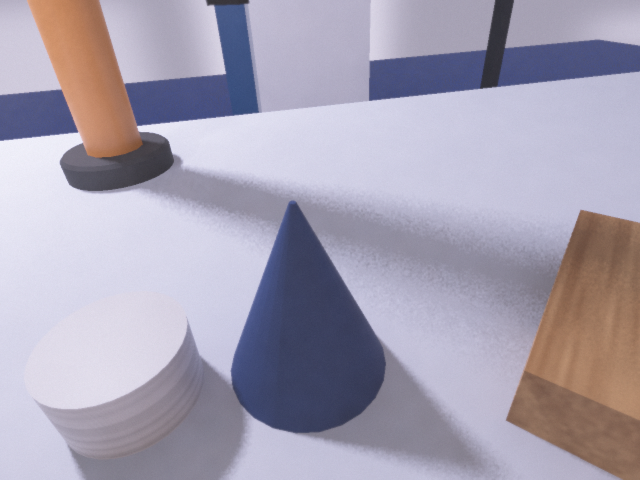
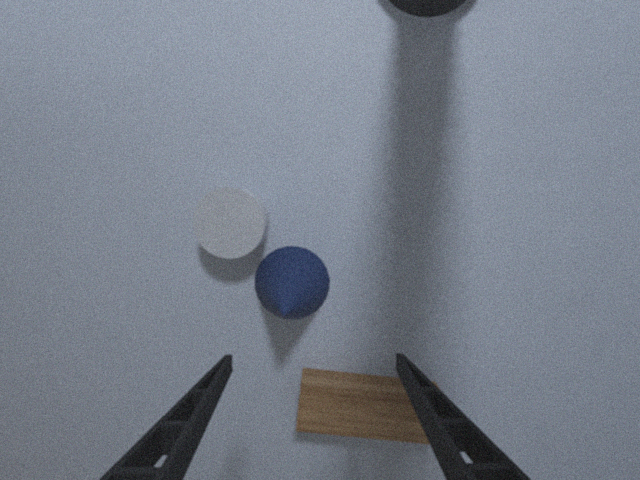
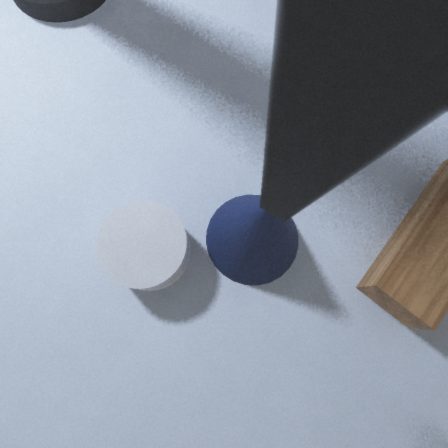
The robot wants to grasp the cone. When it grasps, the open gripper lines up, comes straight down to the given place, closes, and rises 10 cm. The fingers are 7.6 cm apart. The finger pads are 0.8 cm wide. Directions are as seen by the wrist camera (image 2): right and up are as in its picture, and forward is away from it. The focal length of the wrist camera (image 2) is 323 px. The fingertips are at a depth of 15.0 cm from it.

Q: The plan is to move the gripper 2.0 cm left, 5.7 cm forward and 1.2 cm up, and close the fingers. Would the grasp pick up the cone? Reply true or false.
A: true

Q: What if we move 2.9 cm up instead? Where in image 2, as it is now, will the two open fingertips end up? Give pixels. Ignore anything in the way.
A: [232, 299] and [395, 298]

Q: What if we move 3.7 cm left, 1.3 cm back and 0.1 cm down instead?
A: [137, 375] and [317, 374]

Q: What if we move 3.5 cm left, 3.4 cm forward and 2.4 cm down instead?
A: [186, 383] and [320, 381]

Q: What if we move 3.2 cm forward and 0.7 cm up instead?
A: [248, 328] and [382, 327]
